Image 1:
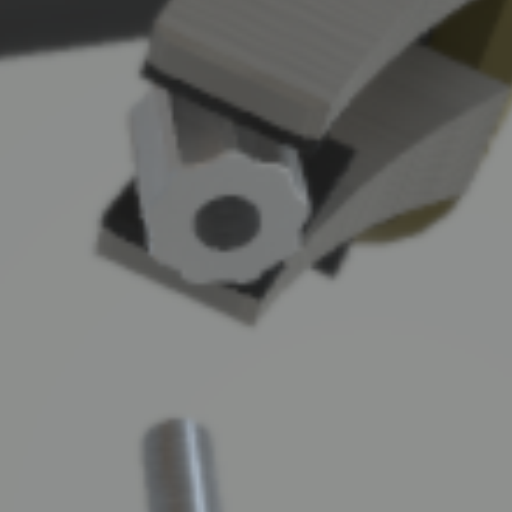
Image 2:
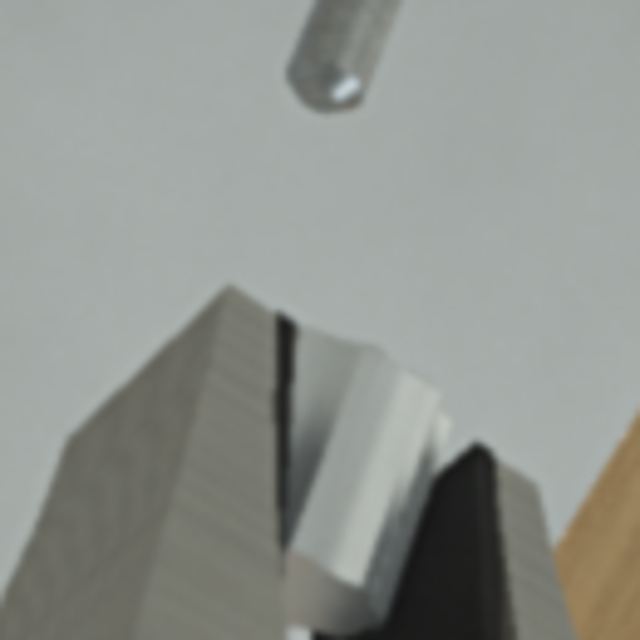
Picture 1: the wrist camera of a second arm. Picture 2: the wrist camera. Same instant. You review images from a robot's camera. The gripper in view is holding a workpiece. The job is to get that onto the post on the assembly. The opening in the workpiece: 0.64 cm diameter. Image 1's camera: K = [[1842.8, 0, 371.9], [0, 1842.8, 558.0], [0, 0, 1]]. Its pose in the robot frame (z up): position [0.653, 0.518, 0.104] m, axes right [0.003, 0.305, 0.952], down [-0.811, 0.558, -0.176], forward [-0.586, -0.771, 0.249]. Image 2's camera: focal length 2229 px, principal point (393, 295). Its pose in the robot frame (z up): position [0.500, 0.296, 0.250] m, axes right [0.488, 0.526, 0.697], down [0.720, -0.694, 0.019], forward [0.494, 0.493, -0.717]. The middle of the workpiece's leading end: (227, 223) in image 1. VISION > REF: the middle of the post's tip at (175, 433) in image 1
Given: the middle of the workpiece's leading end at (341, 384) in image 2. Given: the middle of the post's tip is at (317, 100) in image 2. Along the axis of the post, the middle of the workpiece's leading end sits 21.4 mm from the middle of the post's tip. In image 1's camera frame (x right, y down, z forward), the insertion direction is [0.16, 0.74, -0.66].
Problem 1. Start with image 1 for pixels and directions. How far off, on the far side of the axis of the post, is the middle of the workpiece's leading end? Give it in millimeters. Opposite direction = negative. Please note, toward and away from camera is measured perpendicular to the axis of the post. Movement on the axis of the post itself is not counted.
-5

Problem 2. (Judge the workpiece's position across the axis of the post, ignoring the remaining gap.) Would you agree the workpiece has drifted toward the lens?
Yes

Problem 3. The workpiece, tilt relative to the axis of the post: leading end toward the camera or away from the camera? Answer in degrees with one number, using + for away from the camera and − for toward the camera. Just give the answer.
+1
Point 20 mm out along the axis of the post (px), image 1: (157, 286)
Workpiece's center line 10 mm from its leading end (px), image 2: (294, 514)
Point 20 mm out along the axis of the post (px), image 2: (225, 328)
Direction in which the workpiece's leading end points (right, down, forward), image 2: [0.31, -0.84, 0.45]
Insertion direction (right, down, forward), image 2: [0.30, -0.83, 0.47]
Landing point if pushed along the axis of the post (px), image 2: (434, 134)
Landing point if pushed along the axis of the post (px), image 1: (253, 379)
